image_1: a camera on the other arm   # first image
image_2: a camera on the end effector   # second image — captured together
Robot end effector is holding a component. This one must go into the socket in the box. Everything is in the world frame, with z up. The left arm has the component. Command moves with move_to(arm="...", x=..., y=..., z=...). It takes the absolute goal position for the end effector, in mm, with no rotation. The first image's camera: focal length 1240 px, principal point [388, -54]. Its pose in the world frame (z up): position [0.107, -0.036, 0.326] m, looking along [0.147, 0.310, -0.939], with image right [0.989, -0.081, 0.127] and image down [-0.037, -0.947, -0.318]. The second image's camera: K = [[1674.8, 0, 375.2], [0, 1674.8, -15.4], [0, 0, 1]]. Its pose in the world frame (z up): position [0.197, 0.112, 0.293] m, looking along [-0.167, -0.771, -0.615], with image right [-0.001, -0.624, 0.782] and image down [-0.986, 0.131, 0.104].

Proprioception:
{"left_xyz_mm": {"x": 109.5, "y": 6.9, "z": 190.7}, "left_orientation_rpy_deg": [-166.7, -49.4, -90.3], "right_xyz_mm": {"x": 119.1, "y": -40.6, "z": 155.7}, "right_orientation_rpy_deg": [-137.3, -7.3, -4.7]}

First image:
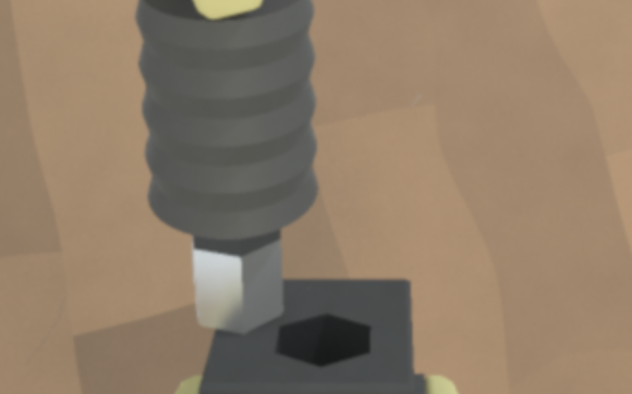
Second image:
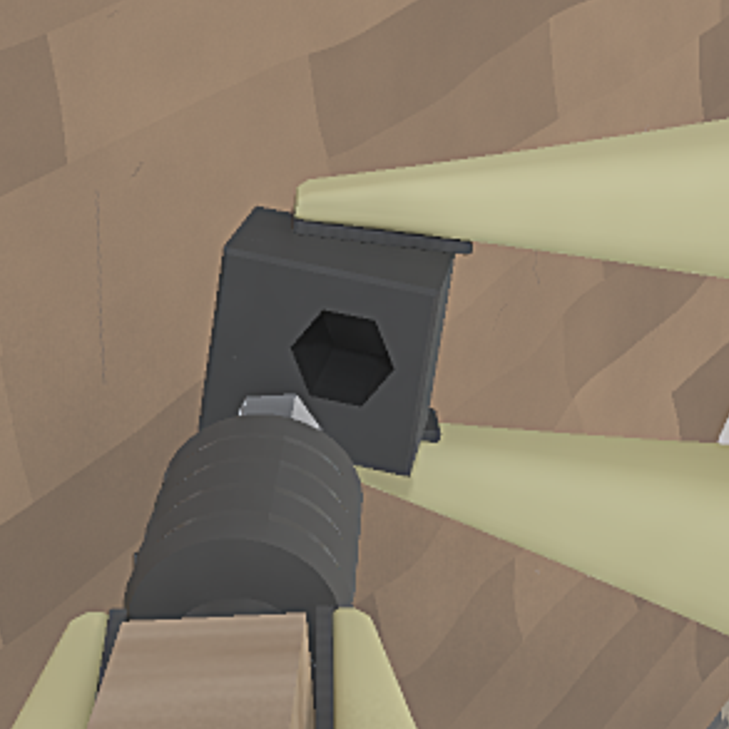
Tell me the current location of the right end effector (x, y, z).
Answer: {"x": 119.1, "y": -40.6, "z": 155.7}
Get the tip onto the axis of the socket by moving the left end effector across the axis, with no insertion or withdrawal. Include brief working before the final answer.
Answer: Now at {"x": 109.5, "y": 6.9, "z": 190.7}
Move by {"x": 9.8, "y": -4.1, "z": 7.0}
x: 109.5 + 9.8 = 119.3
y: 6.9 - 4.1 = 2.8
z: 190.7 + 7.0 = 197.7
So: move_to(arm="left", x=119.3, y=2.8, z=197.7)
